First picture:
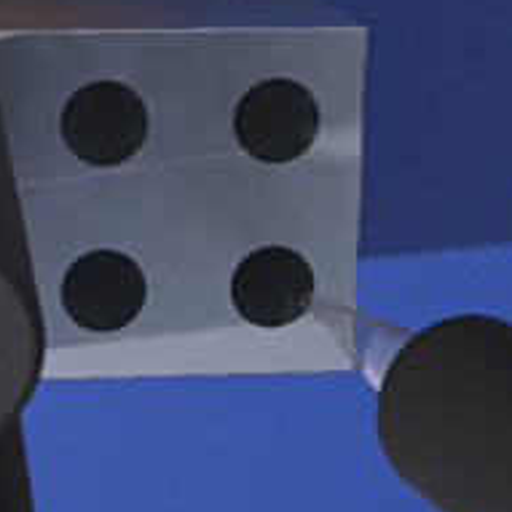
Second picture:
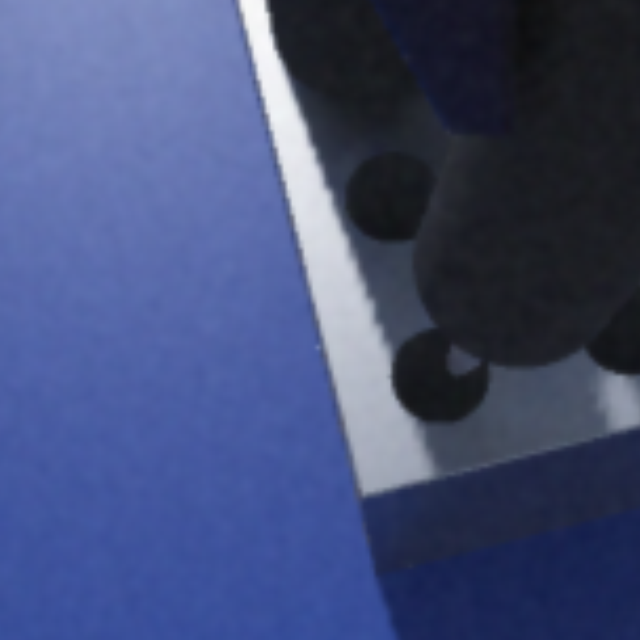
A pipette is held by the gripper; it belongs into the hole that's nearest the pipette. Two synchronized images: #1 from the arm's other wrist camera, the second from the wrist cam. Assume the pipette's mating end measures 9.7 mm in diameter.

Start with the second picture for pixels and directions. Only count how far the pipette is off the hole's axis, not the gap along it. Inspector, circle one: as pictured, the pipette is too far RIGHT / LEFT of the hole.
Right
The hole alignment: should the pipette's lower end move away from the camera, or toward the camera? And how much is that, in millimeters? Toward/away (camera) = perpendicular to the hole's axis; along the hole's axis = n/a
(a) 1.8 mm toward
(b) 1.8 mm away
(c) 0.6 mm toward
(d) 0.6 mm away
b
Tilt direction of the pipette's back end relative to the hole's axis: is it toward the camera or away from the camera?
toward
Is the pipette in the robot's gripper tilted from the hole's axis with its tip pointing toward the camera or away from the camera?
away
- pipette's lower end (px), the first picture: [307, 300]
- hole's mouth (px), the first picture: [272, 287]
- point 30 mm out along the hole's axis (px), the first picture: [330, 374]
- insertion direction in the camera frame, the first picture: [-0.08, -0.19, 0.98]
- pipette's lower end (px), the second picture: [457, 366]
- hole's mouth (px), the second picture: [440, 375]
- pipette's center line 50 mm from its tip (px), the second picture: [529, 245]
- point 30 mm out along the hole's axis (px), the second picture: [438, 288]
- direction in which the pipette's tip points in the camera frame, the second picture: [-0.12, 0.27, 0.95]
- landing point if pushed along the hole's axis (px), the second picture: [457, 391]
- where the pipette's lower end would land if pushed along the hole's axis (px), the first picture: [290, 276]
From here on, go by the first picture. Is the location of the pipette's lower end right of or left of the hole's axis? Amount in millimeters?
right, 2.2 mm
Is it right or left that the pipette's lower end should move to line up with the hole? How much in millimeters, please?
left, 2.2 mm
